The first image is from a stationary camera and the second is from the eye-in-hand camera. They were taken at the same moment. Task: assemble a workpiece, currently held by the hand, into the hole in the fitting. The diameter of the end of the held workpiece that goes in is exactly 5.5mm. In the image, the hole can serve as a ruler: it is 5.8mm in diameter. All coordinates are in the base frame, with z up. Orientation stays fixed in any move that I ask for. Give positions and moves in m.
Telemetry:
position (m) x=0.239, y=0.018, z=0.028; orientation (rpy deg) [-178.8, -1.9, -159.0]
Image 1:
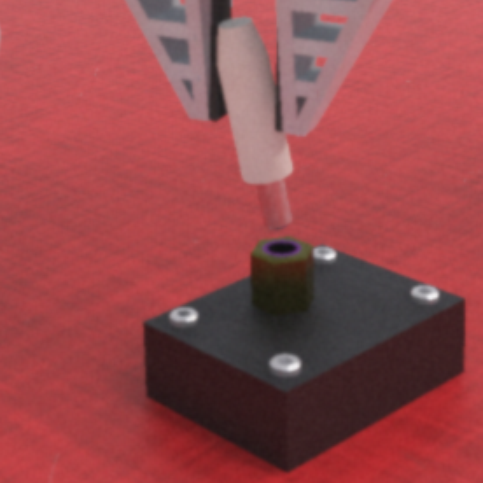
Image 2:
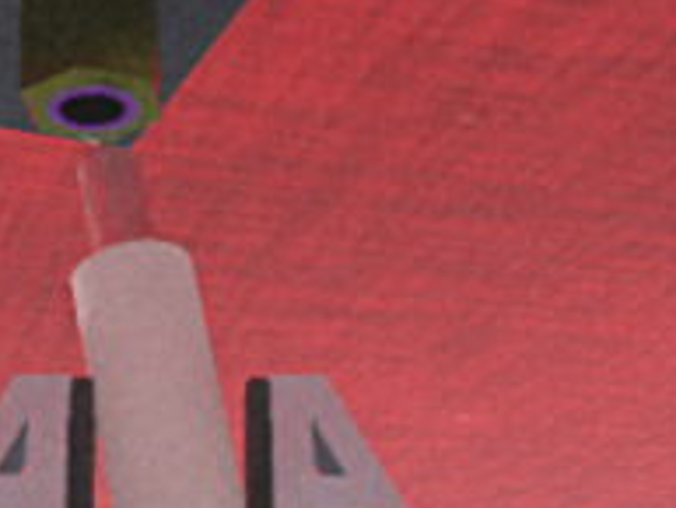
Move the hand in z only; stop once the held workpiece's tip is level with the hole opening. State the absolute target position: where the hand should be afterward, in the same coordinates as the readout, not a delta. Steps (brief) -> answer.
Now at x=0.239, y=0.018, z=0.028
Move by x=0.000, y=0.000, z=-0.004
x: 0.239 + 0.000 = 0.239
y: 0.018 + 0.000 = 0.018
z: 0.028 - 0.004 = 0.024
Answer: x=0.239, y=0.018, z=0.024
